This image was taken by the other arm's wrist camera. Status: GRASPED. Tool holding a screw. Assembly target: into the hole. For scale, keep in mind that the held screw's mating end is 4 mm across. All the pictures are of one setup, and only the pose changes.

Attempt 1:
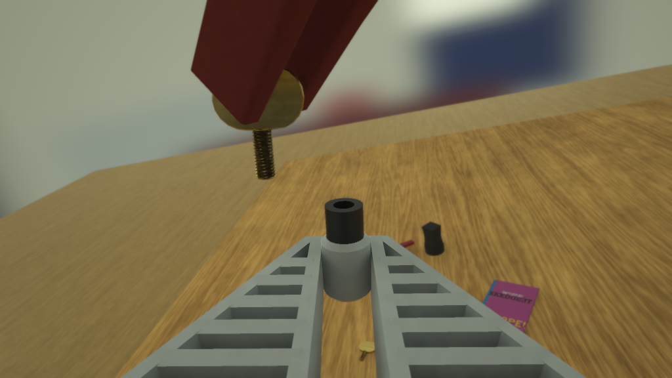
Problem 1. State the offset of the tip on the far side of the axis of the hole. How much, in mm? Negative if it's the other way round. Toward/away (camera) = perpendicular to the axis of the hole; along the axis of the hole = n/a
-9.7
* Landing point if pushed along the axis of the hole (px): [271, 227]

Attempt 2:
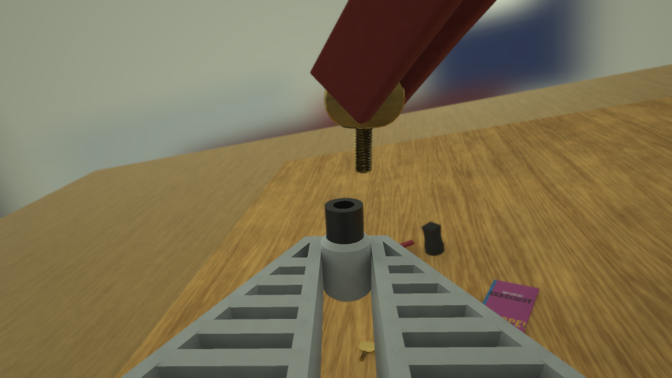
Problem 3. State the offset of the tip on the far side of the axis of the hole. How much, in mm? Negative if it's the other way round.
-2.6
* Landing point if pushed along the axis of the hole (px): [364, 208]

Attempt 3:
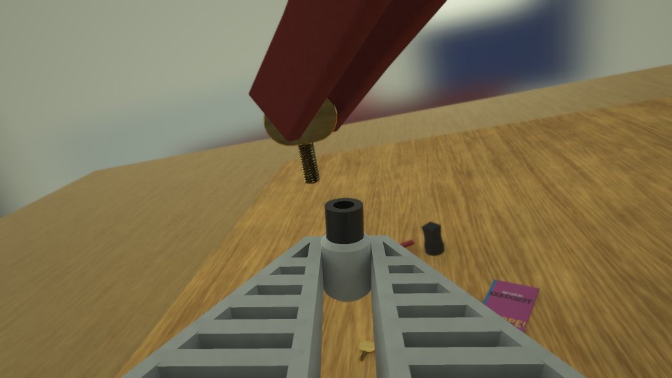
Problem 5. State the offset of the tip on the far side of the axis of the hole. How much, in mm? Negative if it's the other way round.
4.8
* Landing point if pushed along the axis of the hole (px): [313, 199]

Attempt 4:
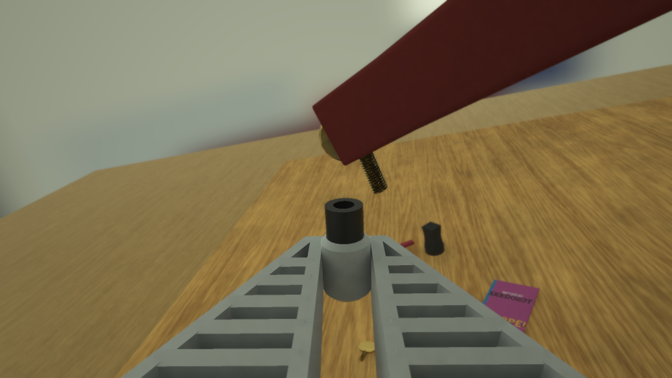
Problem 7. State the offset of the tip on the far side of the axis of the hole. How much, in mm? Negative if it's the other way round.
2.5
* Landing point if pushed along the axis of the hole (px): [380, 200]

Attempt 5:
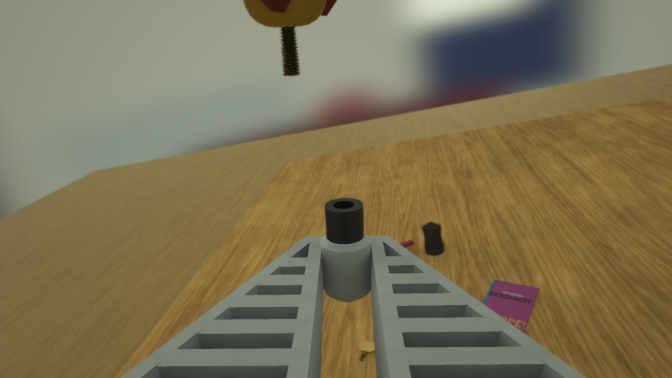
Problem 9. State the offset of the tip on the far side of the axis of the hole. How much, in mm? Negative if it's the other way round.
3.3
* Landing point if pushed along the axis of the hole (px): [302, 202]

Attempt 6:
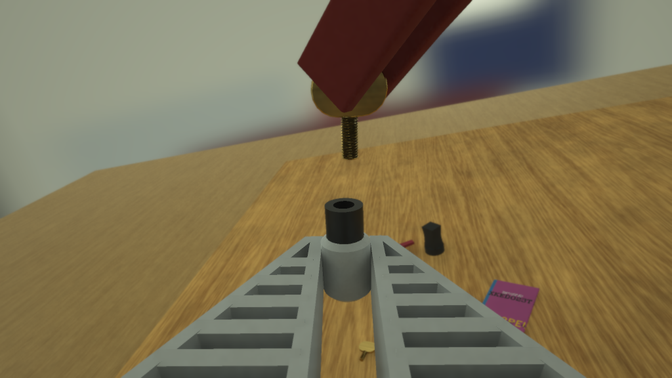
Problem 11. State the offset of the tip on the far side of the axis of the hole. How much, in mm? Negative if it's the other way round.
2.7
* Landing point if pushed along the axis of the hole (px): [351, 200]

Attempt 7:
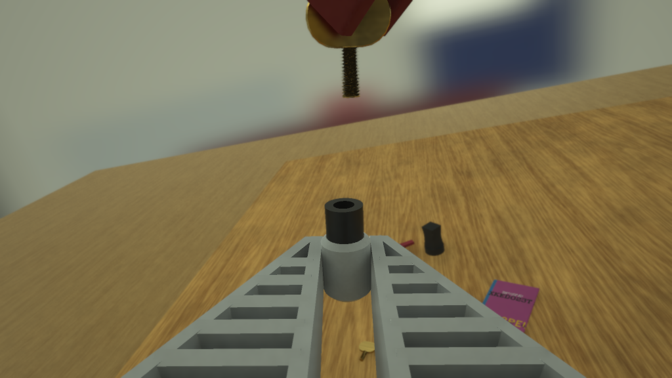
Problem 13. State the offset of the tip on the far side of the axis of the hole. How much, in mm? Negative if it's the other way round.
-1.9
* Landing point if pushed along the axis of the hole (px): [355, 207]

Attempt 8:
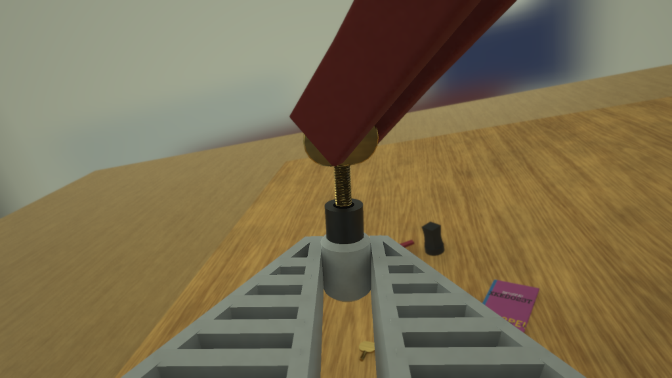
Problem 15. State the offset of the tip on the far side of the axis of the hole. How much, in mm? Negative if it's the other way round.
0.0
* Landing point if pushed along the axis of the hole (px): [343, 204]
